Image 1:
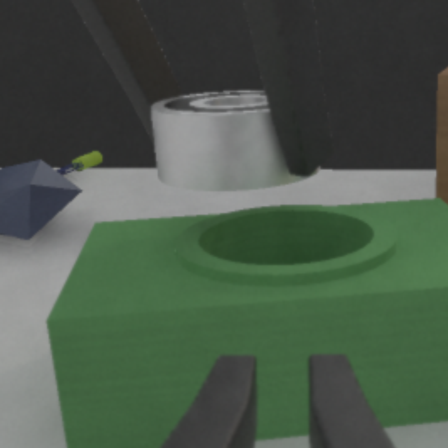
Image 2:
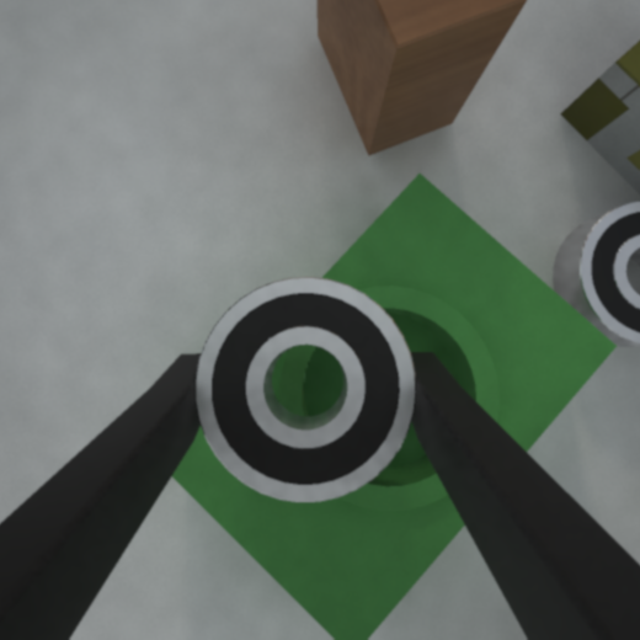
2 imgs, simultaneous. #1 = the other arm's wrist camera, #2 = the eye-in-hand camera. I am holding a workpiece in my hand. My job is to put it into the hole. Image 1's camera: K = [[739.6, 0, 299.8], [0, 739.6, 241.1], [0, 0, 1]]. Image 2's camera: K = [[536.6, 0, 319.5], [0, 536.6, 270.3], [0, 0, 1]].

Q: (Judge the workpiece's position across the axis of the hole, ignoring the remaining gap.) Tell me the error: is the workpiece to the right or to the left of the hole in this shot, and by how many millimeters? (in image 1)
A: To the left, 11.6 millimeters

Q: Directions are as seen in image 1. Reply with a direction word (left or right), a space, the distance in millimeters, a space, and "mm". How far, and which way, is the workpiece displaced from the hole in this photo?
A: left 11.6 mm

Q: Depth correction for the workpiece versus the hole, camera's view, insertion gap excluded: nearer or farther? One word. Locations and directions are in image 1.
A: nearer
